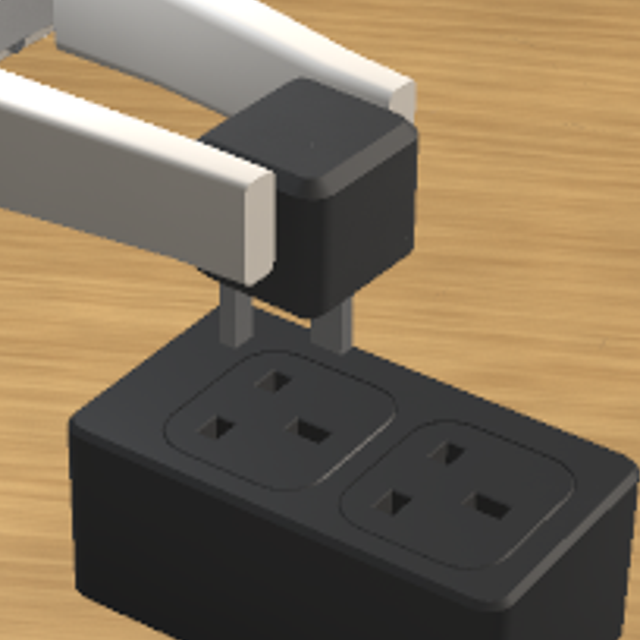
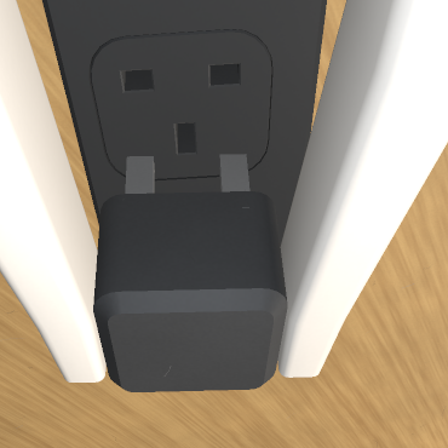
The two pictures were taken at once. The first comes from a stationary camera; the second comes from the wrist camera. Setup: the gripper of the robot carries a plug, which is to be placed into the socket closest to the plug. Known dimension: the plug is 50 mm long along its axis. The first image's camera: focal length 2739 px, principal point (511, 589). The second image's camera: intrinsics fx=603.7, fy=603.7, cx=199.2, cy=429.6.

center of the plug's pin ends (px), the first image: (303, 334)
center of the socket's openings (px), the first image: (280, 418)
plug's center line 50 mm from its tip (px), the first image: (306, 127)
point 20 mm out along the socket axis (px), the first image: (281, 342)
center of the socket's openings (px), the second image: (183, 113)
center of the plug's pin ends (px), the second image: (187, 193)
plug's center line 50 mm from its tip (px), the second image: (191, 354)
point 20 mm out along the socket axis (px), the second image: (184, 164)
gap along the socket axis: 24 mm
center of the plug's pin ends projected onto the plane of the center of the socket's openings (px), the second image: (186, 132)
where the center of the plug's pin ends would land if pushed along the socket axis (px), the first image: (302, 426)
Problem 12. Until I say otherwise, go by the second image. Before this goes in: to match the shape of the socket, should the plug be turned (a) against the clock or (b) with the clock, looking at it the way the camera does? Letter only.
a
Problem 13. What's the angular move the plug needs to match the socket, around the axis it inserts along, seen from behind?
3 degrees counterclockwise
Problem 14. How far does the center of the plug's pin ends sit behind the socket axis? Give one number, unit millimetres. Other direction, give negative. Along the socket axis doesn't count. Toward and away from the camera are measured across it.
6
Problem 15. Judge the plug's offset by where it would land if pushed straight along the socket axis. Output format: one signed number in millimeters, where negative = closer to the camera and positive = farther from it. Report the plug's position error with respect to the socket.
6
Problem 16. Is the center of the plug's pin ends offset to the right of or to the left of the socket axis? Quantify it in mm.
right, 1 mm
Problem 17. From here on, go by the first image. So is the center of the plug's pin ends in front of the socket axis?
yes
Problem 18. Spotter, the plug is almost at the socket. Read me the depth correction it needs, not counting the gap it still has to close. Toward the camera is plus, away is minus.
-3 mm
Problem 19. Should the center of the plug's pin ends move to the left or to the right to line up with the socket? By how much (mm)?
left, 5 mm
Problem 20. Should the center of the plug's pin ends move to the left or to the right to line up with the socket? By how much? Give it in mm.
left, 5 mm
